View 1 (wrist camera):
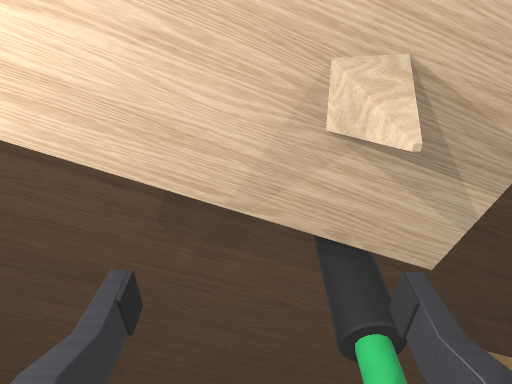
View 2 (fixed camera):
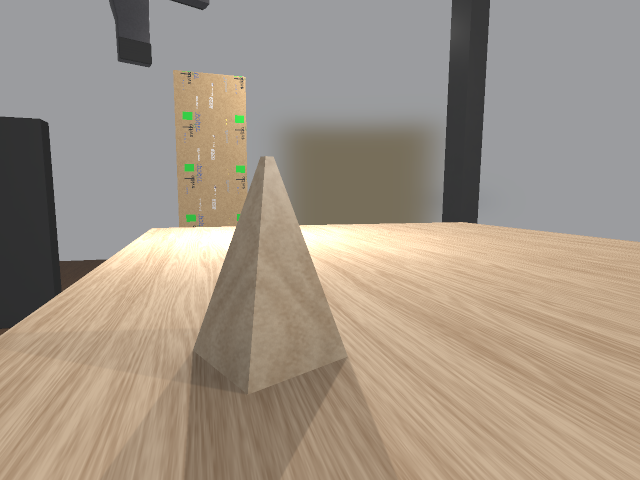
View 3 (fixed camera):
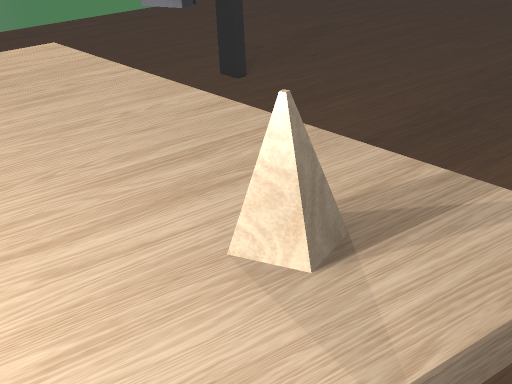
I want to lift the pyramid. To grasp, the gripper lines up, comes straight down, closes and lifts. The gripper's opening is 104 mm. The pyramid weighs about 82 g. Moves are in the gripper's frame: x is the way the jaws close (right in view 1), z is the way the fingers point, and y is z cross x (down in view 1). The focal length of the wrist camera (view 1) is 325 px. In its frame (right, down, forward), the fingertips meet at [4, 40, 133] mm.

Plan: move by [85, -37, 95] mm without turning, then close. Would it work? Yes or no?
Yes

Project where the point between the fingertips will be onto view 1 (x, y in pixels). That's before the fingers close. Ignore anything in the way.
[408, 121]

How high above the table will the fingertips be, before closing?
85 mm

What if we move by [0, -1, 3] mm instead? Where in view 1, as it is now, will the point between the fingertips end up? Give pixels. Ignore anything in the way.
[266, 281]

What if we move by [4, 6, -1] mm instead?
[274, 301]

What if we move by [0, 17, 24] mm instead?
[264, 274]

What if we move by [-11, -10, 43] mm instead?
[243, 207]
